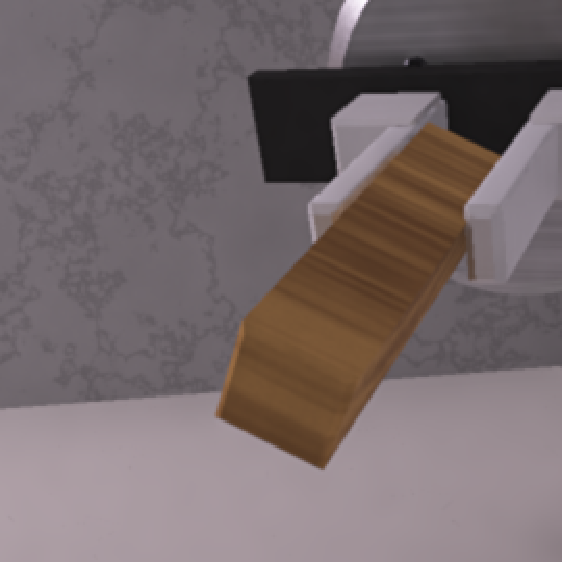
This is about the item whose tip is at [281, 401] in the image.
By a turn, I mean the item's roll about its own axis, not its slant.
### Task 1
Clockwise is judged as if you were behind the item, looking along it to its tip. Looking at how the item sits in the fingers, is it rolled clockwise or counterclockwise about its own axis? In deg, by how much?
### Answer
counterclockwise, 26 deg
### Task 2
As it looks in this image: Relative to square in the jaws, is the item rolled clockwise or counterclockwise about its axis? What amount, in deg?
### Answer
clockwise, 26 deg
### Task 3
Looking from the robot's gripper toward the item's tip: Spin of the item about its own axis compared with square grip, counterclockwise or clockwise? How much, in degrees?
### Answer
counterclockwise, 26 deg
